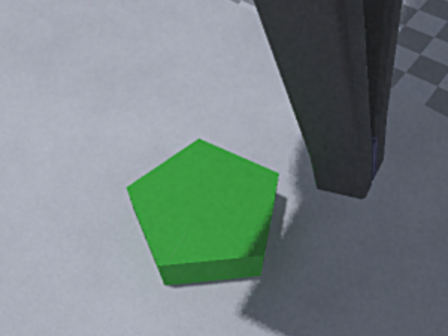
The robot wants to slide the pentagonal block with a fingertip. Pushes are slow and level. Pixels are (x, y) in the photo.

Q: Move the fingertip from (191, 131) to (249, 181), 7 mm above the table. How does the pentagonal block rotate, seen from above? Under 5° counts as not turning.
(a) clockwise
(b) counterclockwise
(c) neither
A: a
